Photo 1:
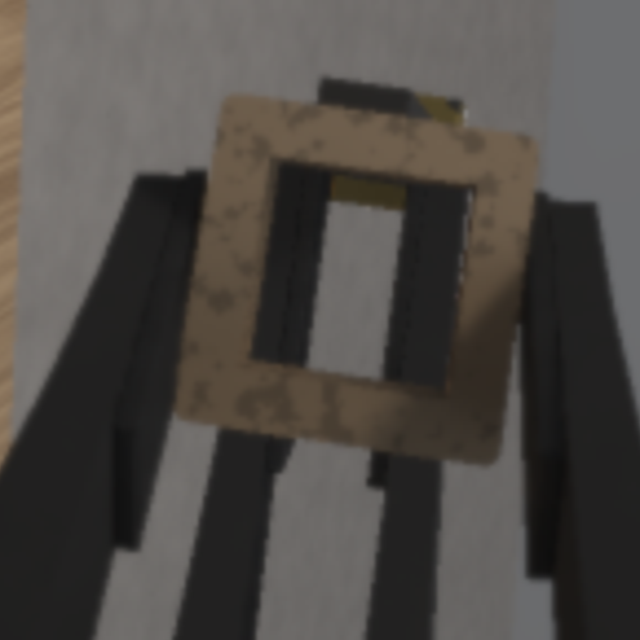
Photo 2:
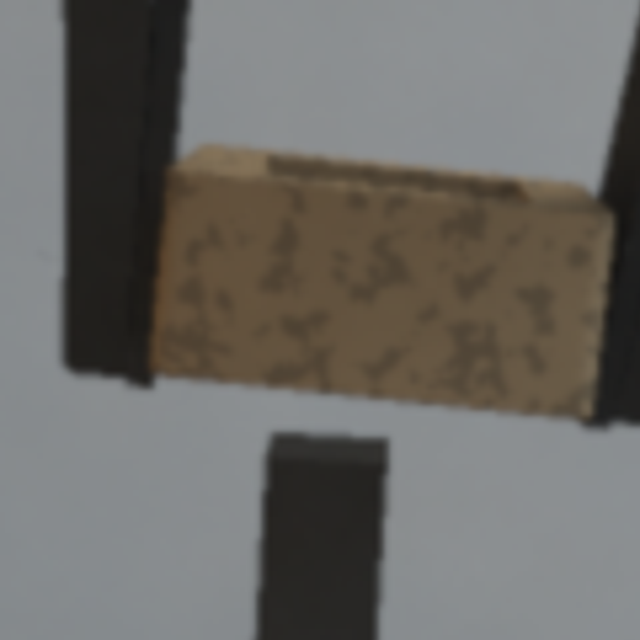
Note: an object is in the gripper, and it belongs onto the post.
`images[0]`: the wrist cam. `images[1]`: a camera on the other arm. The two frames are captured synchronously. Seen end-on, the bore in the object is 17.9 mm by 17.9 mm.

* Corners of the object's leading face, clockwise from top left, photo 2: (187, 316), (561, 356), (592, 422), (147, 376)
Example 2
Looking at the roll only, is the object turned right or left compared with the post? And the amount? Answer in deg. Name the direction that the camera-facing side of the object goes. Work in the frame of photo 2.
0°
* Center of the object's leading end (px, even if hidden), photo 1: (361, 274)
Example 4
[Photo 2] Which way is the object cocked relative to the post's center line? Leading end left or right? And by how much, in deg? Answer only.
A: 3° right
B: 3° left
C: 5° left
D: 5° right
B
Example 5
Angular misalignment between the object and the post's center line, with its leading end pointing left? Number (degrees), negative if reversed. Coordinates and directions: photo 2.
+3
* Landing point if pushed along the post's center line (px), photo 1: (368, 271)
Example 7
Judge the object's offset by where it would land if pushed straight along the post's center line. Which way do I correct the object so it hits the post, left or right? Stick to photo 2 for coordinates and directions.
left
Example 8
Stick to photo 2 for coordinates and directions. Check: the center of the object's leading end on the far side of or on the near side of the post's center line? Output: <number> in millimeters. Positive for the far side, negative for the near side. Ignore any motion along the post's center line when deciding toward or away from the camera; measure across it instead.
-13
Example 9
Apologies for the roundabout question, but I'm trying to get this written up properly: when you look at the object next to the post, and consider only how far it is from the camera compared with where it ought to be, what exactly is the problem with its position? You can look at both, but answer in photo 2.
It's too close to the camera
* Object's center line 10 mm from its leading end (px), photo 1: (359, 275)
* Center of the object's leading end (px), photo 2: (372, 365)
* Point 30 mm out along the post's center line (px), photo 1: (332, 112)
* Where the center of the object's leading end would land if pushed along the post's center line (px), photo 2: (365, 491)
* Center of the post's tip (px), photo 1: (358, 128)
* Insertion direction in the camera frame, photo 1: [0.05, 0.19, 0.98]
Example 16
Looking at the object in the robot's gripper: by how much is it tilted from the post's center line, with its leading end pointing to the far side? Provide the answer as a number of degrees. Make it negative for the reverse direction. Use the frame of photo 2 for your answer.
-1
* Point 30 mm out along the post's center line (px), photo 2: (352, 40)
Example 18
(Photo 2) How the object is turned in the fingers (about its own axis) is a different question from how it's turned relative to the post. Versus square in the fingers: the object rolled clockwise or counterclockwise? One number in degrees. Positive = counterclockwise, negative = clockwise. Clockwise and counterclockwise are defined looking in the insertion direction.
-4
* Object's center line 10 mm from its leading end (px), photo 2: (388, 218)
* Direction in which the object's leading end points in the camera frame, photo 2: [-0.11, 0.99, 0.11]
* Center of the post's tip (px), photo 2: (328, 447)
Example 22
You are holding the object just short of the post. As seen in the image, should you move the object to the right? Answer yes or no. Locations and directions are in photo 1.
No
